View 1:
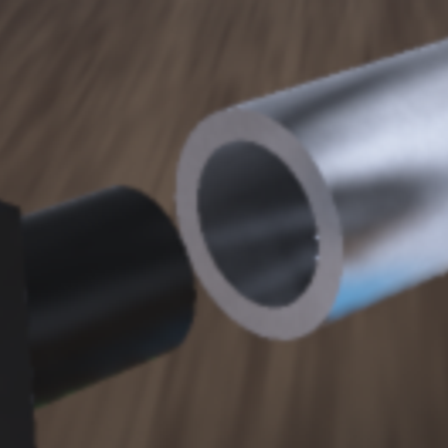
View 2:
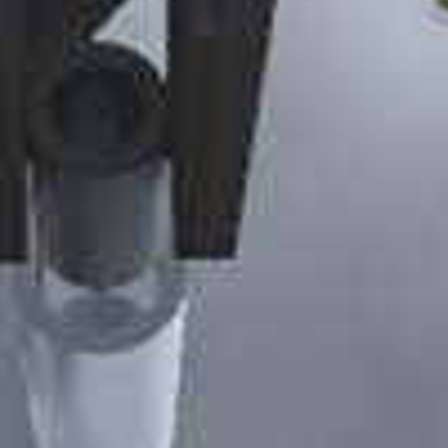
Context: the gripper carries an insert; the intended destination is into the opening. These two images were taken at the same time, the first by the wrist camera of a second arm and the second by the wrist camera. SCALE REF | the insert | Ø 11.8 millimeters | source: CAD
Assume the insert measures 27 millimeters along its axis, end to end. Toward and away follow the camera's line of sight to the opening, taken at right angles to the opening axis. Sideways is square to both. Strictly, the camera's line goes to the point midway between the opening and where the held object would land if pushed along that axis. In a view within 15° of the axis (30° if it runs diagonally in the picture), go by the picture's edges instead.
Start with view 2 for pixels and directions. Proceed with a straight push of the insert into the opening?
Yes. It's lined up and straight, so push it straight in.
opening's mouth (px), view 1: (255, 224)
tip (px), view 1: (136, 270)
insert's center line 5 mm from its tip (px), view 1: (78, 292)
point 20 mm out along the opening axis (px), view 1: (33, 308)
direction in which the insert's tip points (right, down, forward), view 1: [0.71, -0.16, 0.69]
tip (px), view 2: (100, 229)
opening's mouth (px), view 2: (99, 270)
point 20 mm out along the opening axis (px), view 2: (97, 194)
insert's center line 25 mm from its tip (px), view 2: (97, 118)
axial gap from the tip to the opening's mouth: 11.4 mm
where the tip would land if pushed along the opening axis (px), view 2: (101, 270)
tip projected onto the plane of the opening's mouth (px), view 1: (257, 224)
